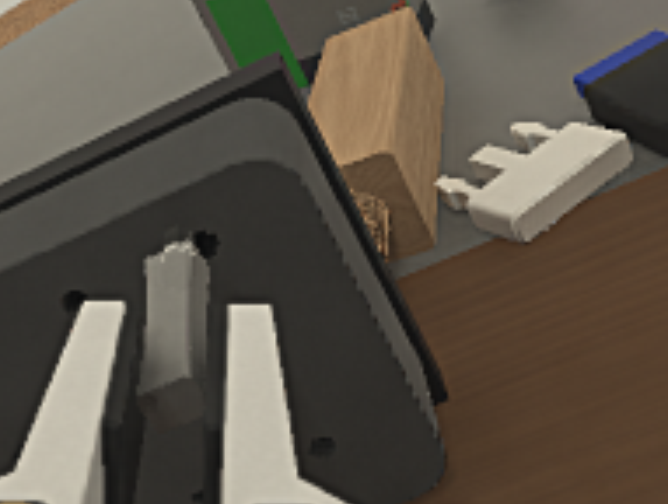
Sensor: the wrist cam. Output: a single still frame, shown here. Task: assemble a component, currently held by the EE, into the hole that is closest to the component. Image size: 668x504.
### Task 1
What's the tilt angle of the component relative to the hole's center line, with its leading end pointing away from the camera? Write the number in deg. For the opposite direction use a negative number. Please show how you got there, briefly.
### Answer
Leading end at [178, 239]
30 mm back along its center line: [175, 367]
If it were straight, that would be at [168, 355]
The difference has a component of 11.5 px away from the camera
At about 6.96 px/mm, that's 11.5 / 6.96 = 1.7 mm
Its back end leans asin(1.7 / 30) = 3° that way, so its leading end points towards the camera
Answer: -3
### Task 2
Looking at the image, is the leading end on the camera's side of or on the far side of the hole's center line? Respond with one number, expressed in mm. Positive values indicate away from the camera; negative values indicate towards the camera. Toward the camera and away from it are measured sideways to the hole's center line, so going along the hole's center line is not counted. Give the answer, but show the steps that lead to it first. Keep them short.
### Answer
Leading end at [178, 239], hole at [203, 245]
Gap along the axis ≈ 8.6 mm
Pushed straight in, it lands at [181, 212]
Its miss has a component of 31.3 px towards the camera
Scale that way ≈ 5.86 px/mm
Offset = 31.3 / 5.86 = 5.3 mm
Answer: -5.3
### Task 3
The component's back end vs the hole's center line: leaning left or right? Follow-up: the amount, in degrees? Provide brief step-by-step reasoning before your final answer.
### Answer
Leading end at [178, 239]
30 mm back along its center line: [175, 367]
If it were straight, that would be at [168, 355]
The difference has a component of 7.6 px right
At about 8.36 px/mm, that's 7.6 / 8.36 = 0.9 mm
Its back end leans asin(0.9 / 30) = 2° that way, so its leading end points left
Answer: right, 2 degrees
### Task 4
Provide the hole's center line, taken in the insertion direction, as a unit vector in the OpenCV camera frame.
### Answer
[-0.01, -0.46, 0.89]
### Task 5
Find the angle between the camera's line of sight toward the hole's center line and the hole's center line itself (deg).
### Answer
28 degrees
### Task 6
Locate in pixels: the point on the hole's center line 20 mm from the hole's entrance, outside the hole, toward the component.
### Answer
[200, 313]
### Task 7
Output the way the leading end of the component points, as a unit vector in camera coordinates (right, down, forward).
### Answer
[-0.04, -0.51, 0.86]
